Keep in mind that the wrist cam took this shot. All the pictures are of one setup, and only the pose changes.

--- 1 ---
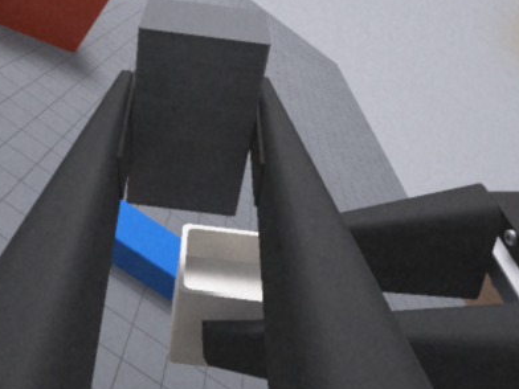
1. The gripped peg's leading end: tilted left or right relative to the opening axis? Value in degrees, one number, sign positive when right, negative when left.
0

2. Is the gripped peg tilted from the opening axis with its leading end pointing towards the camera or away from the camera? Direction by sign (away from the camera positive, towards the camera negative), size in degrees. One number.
0

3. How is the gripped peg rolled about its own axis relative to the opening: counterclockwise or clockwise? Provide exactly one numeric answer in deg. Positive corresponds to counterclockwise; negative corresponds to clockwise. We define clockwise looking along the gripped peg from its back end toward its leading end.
0

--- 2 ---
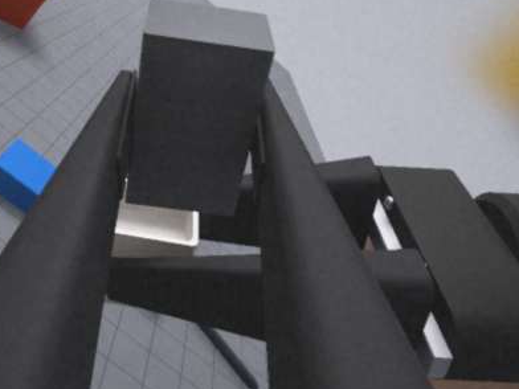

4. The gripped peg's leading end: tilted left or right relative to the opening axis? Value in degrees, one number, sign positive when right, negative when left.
4

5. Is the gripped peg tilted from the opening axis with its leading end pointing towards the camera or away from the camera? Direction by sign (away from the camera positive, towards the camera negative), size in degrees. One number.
4

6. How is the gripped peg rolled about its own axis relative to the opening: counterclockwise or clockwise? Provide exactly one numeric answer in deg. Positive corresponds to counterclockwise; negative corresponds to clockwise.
0

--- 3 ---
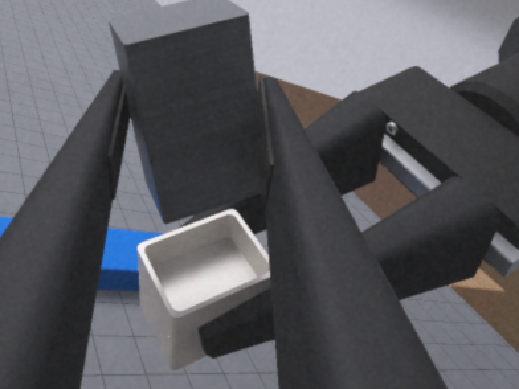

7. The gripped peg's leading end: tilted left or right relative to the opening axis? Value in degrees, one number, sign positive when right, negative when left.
11

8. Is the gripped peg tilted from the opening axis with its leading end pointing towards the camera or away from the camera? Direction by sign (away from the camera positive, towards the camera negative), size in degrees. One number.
-11

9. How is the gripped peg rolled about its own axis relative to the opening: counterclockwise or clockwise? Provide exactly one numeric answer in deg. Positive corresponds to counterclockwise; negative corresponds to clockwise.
-8

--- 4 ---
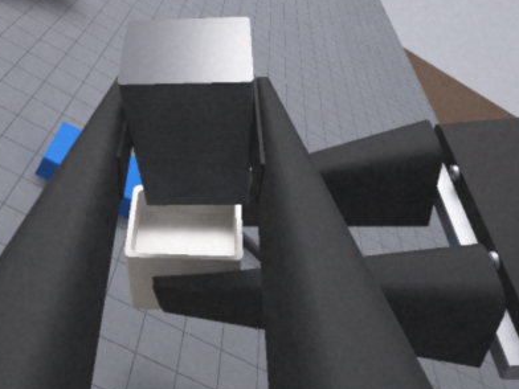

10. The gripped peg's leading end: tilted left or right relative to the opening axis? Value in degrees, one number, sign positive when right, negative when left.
4

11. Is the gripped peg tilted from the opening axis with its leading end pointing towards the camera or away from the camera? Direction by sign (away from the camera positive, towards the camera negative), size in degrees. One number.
7

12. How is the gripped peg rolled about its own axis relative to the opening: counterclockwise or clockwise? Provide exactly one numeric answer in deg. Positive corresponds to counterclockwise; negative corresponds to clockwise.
0

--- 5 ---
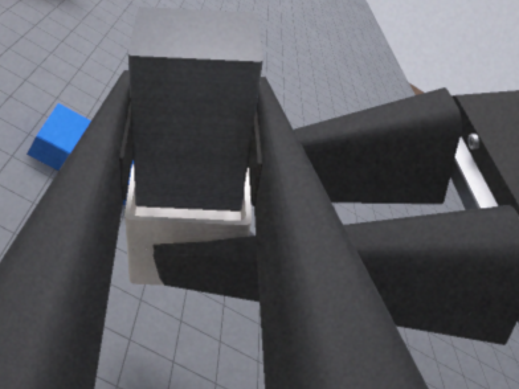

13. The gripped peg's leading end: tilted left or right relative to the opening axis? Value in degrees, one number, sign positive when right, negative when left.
0

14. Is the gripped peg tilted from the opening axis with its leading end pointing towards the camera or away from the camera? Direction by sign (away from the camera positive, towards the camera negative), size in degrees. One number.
0

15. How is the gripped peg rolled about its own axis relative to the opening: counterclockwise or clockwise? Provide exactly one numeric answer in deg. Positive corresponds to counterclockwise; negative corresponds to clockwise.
0

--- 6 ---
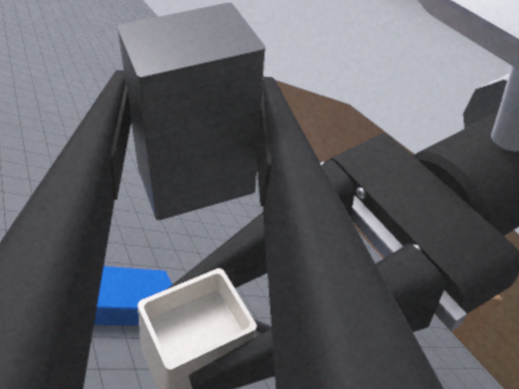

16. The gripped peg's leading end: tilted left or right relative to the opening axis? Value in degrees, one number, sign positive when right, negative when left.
4

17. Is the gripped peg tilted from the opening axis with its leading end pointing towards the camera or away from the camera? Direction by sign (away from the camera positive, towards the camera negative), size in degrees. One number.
2

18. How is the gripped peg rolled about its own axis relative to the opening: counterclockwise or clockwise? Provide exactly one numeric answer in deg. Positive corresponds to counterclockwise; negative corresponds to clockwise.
-8

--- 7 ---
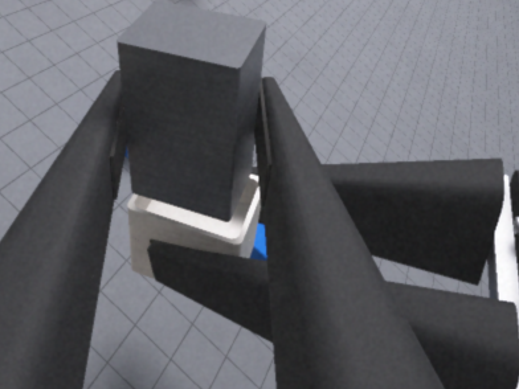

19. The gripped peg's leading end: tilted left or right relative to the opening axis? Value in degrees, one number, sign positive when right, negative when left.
2

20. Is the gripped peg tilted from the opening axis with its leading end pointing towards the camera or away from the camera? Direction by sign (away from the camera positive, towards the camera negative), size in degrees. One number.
-1

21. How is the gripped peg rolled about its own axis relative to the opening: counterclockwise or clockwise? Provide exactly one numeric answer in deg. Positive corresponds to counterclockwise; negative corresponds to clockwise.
-1

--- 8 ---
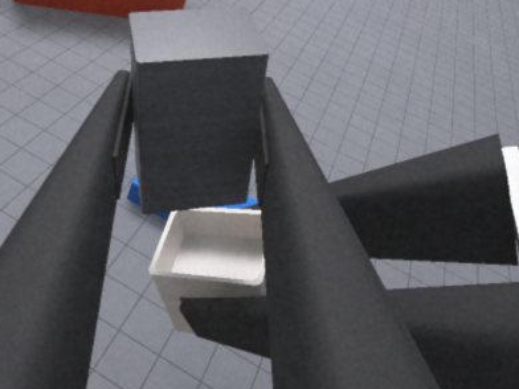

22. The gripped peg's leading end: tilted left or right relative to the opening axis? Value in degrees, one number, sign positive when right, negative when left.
-14

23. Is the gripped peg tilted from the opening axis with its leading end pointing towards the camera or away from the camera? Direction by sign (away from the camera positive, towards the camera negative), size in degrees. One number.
7

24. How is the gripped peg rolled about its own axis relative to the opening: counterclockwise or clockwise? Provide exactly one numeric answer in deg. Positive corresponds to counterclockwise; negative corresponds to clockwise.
26
